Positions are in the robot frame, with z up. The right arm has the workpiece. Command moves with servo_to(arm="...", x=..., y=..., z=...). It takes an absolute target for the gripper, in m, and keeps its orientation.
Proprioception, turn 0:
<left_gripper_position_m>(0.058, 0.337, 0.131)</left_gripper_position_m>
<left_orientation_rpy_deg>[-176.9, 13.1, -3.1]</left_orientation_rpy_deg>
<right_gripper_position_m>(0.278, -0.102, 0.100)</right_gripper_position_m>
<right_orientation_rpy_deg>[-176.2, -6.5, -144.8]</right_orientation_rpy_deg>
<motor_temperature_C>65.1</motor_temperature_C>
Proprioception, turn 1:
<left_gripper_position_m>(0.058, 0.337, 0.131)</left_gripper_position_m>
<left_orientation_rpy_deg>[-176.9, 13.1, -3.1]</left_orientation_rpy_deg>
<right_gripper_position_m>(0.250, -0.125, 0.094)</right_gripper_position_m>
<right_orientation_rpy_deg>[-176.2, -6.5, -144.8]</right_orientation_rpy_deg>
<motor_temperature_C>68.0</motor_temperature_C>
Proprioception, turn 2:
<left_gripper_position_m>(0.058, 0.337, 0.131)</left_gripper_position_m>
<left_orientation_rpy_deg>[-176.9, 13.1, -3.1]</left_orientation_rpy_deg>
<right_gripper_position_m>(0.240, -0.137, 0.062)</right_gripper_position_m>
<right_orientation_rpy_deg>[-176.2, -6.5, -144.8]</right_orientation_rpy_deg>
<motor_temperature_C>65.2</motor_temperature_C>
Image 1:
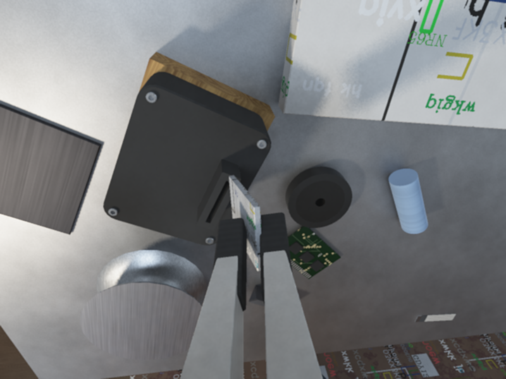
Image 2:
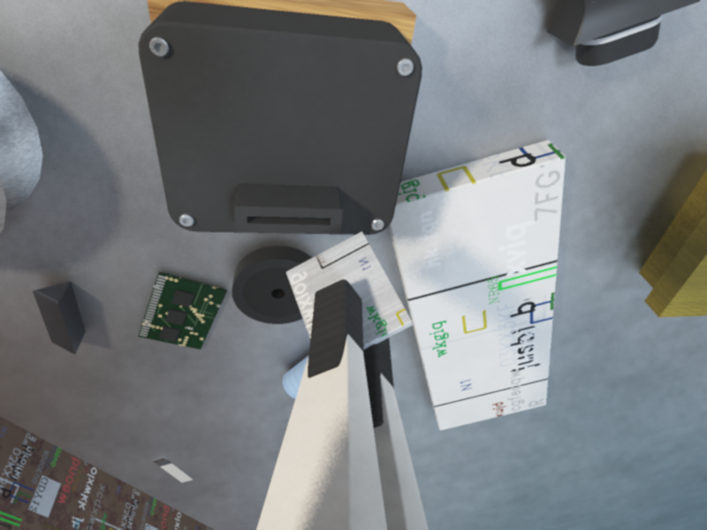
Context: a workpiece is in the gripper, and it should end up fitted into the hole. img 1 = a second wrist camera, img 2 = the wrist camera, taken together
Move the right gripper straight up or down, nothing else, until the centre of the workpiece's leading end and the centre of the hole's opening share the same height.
servo_to(arm="right", x=0.240, y=-0.137, z=0.050)
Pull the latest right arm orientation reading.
[-176.2, -6.5, -144.8]
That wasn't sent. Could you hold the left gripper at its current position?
servo_to(arm="left", x=0.058, y=0.337, z=0.131)
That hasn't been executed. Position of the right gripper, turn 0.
(0.278, -0.102, 0.100)
